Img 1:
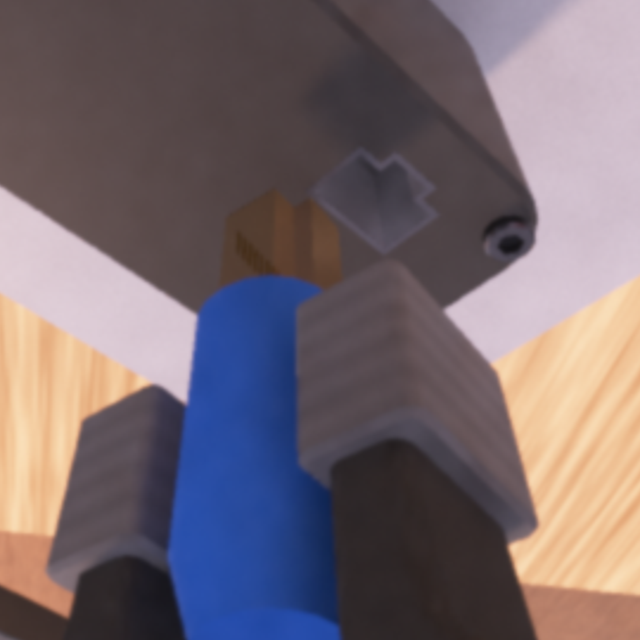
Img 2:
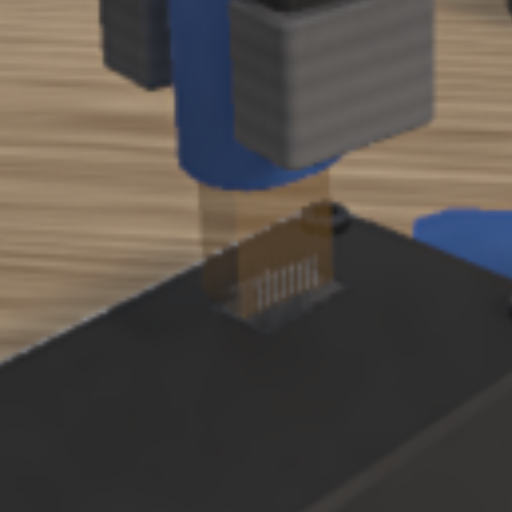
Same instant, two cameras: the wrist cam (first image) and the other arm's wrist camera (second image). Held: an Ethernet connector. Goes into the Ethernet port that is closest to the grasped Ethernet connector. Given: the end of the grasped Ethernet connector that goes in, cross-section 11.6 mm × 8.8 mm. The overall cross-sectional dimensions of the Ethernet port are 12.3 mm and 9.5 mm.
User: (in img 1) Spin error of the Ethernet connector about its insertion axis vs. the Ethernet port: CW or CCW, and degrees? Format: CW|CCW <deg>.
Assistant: CW 9
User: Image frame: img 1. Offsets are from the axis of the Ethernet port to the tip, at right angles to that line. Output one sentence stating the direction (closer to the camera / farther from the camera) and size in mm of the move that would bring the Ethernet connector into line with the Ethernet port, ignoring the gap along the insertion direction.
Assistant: Move it 2 mm farther from the camera.
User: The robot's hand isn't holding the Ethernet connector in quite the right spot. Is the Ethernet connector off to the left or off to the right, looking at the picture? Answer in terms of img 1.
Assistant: It's off to the left.
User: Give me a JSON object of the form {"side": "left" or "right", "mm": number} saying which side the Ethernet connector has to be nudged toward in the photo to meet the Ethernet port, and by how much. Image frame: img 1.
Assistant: {"side": "right", "mm": 10}
